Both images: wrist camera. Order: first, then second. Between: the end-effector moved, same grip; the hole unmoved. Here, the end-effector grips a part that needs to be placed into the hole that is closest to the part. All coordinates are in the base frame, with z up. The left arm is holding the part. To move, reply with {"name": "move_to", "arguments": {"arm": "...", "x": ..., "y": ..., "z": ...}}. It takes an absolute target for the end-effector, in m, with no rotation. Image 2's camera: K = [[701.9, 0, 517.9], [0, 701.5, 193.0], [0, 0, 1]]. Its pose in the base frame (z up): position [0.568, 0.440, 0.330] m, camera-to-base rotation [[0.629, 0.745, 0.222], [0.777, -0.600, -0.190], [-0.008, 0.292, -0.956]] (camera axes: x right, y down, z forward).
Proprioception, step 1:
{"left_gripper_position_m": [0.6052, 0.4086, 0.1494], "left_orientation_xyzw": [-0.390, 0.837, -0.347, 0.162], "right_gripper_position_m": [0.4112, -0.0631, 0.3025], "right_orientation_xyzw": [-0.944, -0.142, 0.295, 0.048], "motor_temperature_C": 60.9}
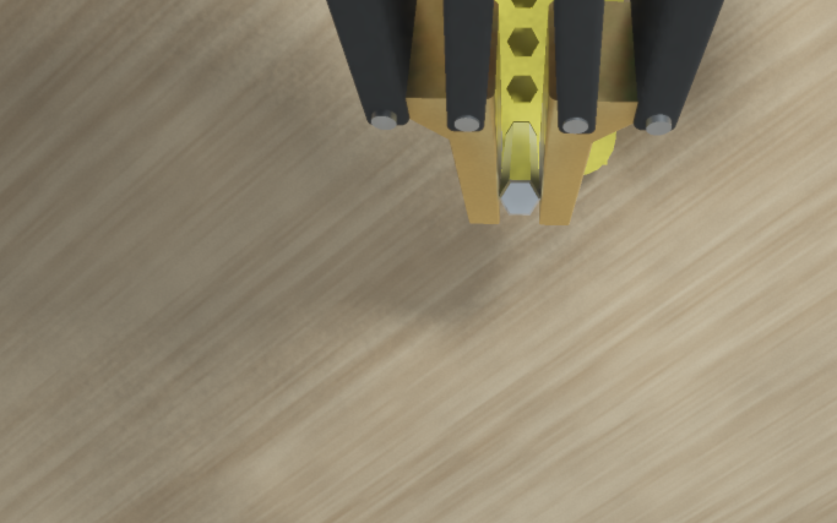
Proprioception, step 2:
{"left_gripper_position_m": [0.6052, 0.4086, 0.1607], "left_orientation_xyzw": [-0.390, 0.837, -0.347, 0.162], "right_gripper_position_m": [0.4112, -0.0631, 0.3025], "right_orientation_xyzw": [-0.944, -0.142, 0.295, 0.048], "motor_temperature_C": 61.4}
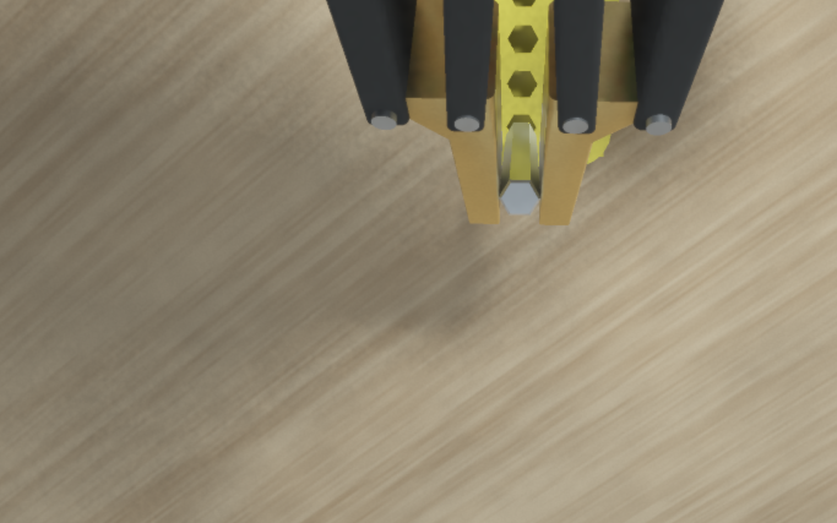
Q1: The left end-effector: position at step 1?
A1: [0.6052, 0.4086, 0.1494]
